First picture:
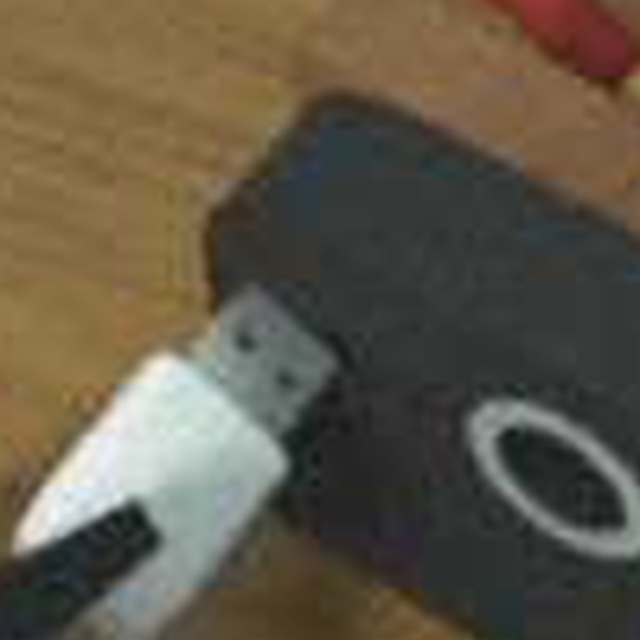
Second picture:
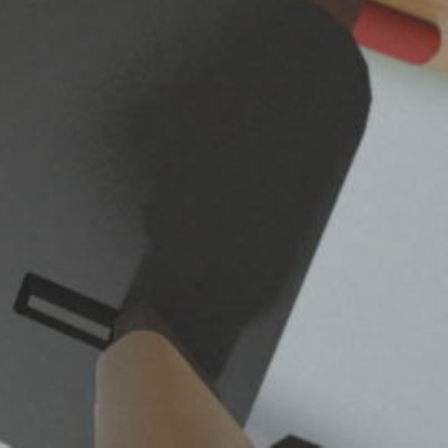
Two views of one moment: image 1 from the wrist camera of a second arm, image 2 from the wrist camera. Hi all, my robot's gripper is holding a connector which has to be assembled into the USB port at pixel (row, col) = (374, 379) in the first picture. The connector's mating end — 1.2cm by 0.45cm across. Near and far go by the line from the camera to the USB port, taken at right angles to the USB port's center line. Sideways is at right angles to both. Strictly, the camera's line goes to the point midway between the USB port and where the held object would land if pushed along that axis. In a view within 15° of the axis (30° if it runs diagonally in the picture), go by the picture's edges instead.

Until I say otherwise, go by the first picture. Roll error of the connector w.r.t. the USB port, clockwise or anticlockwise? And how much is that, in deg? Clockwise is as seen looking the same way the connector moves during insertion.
29° clockwise

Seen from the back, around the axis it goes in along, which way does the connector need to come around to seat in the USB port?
Counterclockwise

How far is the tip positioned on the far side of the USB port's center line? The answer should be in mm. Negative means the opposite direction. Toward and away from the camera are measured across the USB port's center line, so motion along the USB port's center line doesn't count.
+4.3

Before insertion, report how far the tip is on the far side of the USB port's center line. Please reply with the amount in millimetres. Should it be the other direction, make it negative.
+4.3

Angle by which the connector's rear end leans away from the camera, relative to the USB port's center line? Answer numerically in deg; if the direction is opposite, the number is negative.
-1

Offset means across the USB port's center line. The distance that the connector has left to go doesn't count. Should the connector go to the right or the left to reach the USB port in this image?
The right

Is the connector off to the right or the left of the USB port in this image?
The left
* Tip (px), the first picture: (287, 327)
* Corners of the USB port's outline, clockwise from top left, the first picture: (325, 328), (433, 391), (433, 420), (326, 358)
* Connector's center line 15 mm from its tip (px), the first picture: (201, 436)
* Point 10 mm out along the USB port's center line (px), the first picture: (319, 446)
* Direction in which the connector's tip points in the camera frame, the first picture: [0.55, -0.66, 0.52]
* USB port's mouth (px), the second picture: (71, 313)
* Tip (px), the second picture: (164, 352)
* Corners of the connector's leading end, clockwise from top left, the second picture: (112, 319), (144, 296), (218, 386), (185, 409)
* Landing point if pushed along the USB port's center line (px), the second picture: (164, 351)
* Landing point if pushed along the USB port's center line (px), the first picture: (290, 324)

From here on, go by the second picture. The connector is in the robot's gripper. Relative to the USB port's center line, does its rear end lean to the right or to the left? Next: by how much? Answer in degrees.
2° left

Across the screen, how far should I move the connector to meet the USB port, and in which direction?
9.7 mm to the left

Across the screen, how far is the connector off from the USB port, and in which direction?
9.7 mm to the right
